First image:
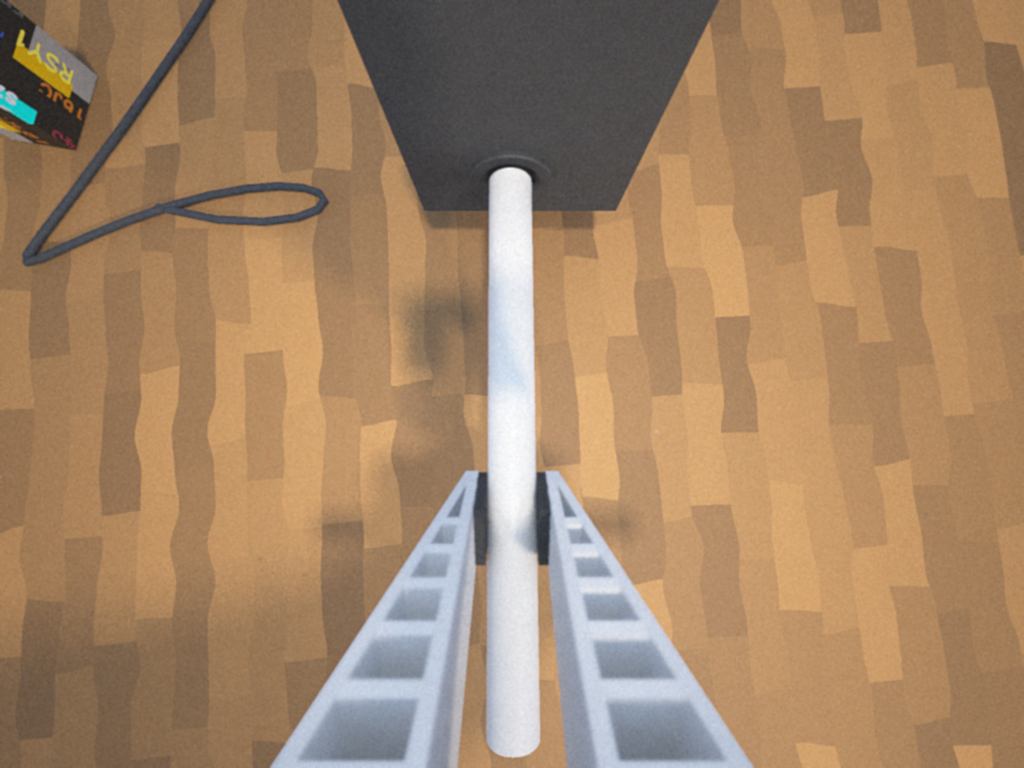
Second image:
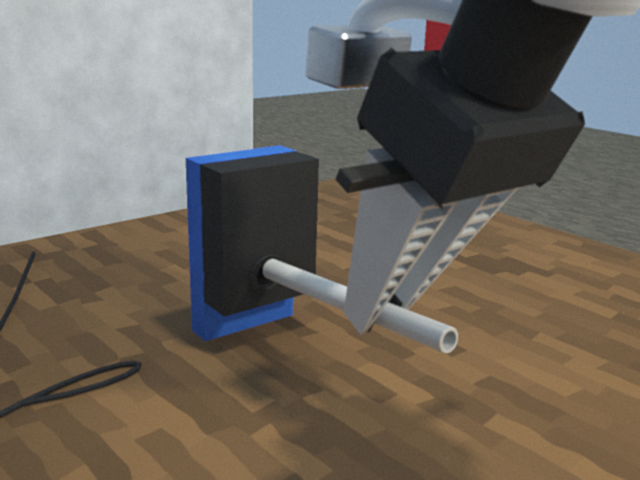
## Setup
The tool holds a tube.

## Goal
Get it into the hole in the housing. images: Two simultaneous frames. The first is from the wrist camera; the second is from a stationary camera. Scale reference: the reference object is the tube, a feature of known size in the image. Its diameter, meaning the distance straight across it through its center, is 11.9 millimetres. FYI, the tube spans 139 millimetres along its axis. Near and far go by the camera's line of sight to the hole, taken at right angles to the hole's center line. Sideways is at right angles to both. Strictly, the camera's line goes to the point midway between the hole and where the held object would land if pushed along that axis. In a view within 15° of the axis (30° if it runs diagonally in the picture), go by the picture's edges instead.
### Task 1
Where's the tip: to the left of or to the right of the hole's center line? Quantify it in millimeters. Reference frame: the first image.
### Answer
0.1 mm left
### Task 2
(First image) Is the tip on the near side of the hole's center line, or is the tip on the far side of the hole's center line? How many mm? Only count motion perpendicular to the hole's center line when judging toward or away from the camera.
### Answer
4.9 mm to the near side
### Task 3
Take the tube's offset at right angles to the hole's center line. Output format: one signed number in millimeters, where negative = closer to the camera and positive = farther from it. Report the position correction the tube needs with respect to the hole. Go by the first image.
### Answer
4.9
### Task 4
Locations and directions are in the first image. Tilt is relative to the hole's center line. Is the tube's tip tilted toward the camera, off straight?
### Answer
No.
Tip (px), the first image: (510, 182)
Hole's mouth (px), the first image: (510, 182)
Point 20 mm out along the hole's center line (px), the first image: (510, 248)
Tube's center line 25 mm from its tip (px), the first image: (510, 264)
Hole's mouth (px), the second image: (268, 275)
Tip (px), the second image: (271, 269)
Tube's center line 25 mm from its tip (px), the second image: (296, 279)
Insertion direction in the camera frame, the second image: [-0.60, -0.29, 0.75]
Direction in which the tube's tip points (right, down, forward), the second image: [-0.61, -0.19, 0.77]
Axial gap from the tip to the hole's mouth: 2.9 mm
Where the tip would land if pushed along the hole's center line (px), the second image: (268, 267)
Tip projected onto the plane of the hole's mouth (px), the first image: (510, 173)
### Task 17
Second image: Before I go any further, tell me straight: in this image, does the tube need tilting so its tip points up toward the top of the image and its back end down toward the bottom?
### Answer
Yes
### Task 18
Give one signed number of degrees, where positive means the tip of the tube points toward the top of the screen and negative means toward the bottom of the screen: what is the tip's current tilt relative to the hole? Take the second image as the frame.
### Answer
-5
